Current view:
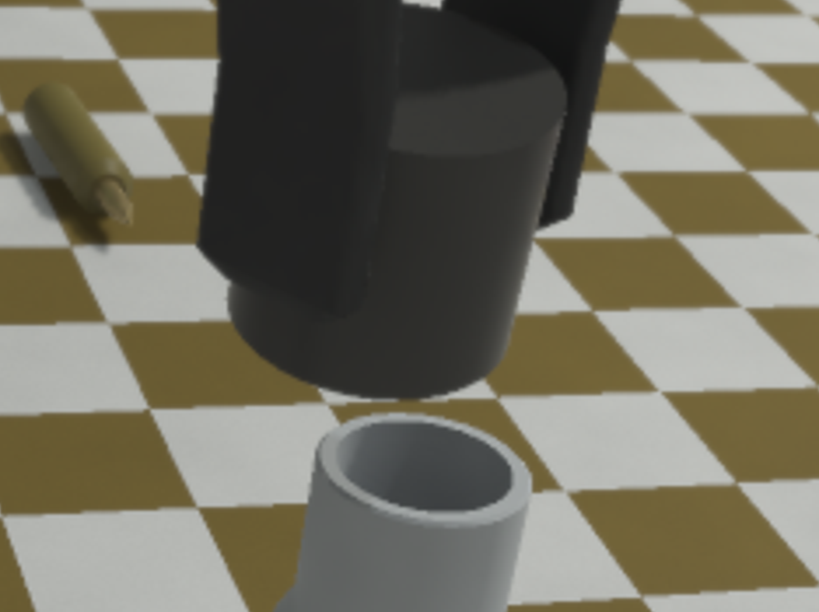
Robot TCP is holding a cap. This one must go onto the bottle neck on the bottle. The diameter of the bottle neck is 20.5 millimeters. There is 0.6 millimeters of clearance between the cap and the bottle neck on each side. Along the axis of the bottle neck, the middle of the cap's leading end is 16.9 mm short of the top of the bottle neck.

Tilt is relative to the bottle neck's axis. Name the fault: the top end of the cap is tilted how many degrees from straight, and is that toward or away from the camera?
8 degrees toward the camera

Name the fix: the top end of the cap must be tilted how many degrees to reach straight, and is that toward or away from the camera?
8 degrees away from the camera

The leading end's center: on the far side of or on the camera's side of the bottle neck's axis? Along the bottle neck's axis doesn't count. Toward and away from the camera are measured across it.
Camera's side

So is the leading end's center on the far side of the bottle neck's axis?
No

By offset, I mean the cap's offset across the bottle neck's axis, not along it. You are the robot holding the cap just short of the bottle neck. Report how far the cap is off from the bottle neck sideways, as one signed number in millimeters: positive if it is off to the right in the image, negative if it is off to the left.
-7.4 mm

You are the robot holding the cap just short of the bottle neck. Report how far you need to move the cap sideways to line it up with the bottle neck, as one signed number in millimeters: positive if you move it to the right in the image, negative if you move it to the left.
+7.4 mm
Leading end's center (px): (367, 317)
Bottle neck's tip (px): (424, 465)
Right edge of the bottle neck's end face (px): (528, 482)
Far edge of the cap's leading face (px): (382, 242)
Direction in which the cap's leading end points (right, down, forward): [-0.11, 0.75, 0.65]
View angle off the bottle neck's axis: 61°
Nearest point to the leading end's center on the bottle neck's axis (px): (454, 303)
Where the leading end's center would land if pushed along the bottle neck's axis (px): (340, 481)
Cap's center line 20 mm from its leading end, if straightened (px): (402, 103)
